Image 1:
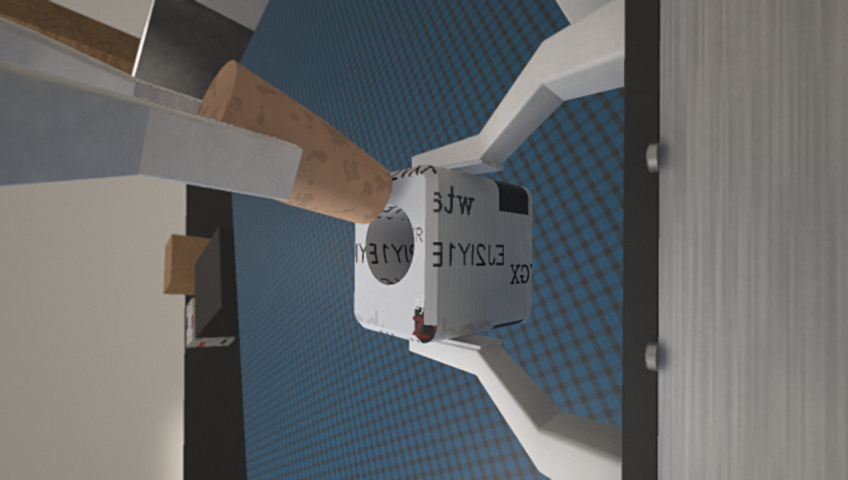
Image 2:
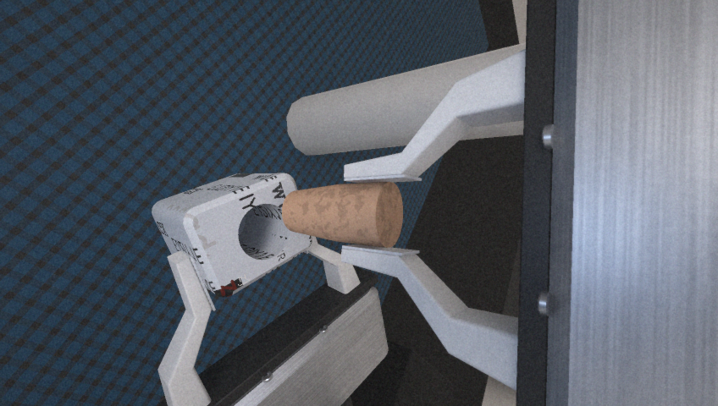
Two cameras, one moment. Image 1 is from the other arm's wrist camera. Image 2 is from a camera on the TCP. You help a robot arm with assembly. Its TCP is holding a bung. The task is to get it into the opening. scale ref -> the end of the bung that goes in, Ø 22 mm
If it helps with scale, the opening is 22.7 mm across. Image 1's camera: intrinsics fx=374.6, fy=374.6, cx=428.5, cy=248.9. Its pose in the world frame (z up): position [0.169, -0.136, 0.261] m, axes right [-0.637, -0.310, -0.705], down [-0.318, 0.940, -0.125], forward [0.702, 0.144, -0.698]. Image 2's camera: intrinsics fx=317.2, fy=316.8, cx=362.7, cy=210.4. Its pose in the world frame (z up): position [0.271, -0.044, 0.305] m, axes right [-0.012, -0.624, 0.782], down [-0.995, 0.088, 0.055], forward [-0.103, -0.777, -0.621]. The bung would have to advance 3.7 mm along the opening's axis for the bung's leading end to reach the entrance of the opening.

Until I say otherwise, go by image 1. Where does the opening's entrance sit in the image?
(388, 244)
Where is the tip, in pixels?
(370, 195)
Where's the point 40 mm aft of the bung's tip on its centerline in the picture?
(223, 121)
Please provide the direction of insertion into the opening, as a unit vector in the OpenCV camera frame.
[0.73, 0.02, 0.69]
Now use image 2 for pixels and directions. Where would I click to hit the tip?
(296, 211)
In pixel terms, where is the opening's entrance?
(265, 231)
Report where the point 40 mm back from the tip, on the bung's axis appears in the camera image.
(383, 214)
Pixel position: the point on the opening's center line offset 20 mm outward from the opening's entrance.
(293, 238)
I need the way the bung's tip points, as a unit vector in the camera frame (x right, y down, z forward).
[-0.87, -0.03, 0.49]
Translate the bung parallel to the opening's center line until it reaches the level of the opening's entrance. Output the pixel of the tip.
(291, 210)
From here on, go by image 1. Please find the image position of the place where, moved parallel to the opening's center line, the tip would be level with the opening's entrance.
(381, 196)
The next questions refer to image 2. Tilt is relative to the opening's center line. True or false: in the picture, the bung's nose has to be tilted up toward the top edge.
True
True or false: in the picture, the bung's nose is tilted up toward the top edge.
False
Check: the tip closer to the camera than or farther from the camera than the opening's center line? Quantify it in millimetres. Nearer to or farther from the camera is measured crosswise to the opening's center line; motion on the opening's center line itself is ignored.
farther, 9.6 mm
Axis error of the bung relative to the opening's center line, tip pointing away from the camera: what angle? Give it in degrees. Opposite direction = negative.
-15
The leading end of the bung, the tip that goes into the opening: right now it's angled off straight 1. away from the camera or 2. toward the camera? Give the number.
2
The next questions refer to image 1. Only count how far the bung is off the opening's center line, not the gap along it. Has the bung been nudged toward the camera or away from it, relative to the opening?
Away from it
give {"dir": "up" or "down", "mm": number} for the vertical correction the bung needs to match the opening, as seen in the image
{"dir": "down", "mm": 13.5}
